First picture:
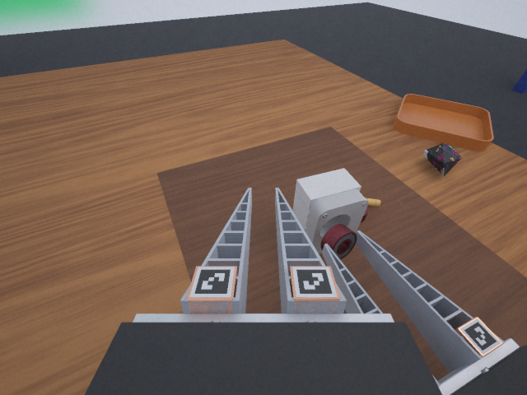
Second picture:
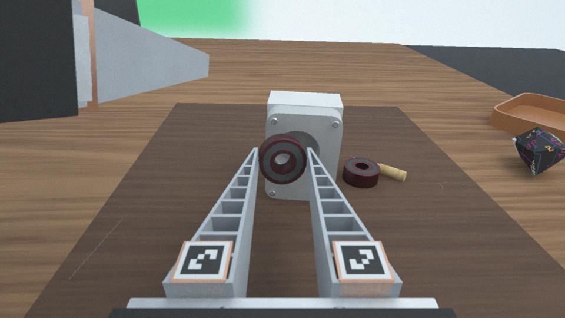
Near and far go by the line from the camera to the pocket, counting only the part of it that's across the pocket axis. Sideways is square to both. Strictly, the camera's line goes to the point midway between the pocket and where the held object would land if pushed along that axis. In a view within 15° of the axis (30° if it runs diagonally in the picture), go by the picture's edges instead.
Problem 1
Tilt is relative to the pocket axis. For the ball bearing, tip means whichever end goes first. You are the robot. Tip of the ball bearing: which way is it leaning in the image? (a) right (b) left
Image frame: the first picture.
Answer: b
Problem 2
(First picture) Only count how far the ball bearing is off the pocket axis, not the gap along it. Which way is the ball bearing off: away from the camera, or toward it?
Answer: toward
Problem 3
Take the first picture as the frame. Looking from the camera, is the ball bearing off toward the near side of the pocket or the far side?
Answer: Near side
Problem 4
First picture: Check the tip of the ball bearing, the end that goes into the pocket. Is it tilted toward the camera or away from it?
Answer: Away from it
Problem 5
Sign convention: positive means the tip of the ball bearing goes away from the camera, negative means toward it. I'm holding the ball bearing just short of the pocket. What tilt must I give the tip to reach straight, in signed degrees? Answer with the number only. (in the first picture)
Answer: -5
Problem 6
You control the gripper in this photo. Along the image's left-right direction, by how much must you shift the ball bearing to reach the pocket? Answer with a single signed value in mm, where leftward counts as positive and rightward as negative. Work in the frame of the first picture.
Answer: -7.0 mm
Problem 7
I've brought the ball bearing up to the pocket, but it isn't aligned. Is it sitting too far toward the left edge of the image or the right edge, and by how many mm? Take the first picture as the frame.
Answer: The left edge, 7.0 mm
